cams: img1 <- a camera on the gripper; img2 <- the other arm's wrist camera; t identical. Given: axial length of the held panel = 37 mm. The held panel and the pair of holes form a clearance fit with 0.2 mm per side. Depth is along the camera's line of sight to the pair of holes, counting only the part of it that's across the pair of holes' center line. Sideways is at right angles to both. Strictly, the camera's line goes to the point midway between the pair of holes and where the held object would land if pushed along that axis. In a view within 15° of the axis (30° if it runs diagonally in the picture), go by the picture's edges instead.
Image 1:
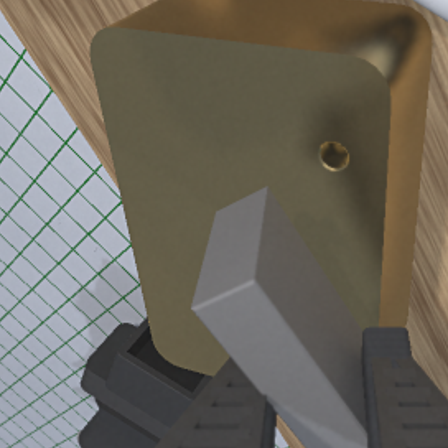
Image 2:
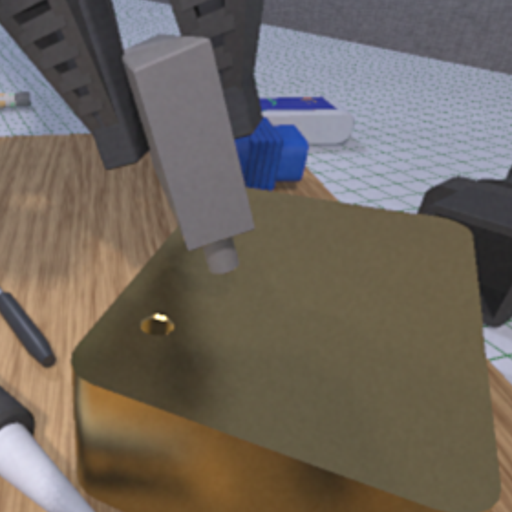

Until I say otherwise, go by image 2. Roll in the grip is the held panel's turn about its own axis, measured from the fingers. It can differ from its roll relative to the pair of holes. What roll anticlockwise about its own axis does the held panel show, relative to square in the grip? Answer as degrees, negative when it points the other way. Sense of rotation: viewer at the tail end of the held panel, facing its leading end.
29
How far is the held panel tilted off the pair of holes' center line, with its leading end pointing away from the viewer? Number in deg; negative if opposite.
-2
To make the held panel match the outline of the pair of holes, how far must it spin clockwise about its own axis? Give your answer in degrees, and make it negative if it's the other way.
29
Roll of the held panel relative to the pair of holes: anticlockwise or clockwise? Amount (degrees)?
29° anticlockwise
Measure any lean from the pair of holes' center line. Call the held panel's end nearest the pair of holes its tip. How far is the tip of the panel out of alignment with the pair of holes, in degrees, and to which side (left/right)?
21 degrees, right
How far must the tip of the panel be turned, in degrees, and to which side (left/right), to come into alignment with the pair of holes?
21 degrees, left
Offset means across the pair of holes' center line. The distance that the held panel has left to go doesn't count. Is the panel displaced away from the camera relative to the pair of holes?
Yes
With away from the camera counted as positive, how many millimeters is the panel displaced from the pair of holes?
3 mm
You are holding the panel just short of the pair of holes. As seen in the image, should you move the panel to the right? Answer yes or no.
No
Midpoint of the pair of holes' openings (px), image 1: [333, 247]
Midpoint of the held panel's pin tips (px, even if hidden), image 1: [319, 286]
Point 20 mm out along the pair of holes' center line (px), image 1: [298, 304]
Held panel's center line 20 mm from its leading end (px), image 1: [319, 350]
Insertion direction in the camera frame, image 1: [0.35, -0.58, 0.74]
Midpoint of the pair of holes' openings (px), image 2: [193, 272]
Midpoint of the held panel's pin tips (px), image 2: [202, 227]
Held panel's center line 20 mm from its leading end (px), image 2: [176, 137]
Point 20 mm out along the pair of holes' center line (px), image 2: [204, 185]
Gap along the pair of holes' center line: 9 mm
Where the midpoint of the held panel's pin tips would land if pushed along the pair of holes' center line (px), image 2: [197, 264]
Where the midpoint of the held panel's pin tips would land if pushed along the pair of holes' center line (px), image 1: [334, 261]
